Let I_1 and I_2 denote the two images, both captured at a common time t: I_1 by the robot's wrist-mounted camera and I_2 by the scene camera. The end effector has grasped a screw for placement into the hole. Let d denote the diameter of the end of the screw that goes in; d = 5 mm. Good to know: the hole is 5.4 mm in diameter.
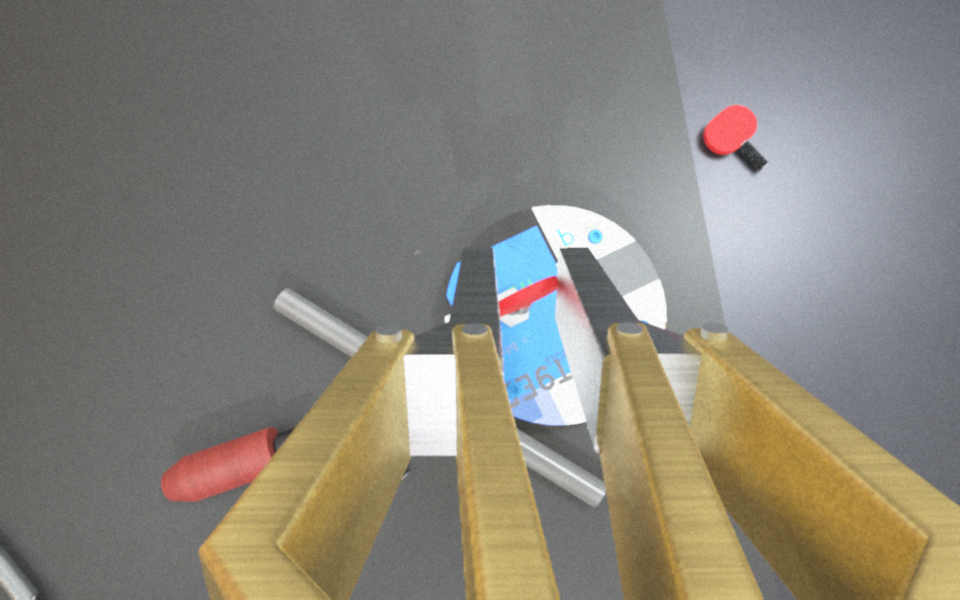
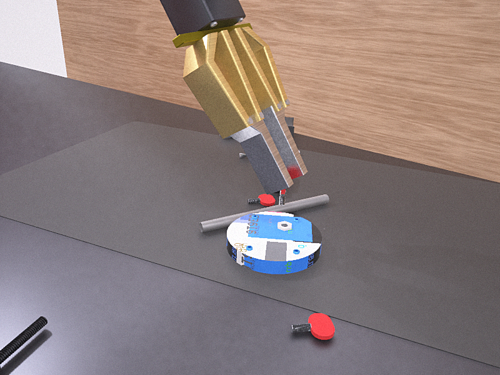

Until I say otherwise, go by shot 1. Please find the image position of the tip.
(520, 307)

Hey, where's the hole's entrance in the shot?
(512, 307)

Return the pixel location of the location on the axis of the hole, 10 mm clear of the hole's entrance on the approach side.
(513, 302)

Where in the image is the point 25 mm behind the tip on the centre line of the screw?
(527, 292)

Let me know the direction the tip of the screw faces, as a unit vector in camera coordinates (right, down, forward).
[-0.01, 0.18, 0.98]

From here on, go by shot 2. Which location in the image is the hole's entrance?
(284, 224)

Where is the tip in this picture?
(282, 204)

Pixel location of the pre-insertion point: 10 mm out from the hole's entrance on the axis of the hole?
(285, 214)

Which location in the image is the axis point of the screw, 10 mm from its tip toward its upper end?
(283, 192)

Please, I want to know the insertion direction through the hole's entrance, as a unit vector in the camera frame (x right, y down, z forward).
[-0.03, 0.91, 0.42]

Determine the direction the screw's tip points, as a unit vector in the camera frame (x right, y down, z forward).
[-0.04, 0.89, 0.45]

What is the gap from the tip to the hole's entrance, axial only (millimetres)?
19.0 mm

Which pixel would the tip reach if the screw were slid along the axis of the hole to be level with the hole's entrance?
(280, 225)

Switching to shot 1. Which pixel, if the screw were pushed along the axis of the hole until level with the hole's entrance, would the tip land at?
(518, 314)

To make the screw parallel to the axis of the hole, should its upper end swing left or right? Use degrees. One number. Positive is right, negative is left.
-1

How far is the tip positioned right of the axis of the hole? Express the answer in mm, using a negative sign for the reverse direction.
2.0

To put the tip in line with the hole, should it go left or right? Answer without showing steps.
Left

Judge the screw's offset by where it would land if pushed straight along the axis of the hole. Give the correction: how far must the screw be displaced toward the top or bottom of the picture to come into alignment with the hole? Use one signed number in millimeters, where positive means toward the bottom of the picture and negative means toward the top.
-2.6 mm
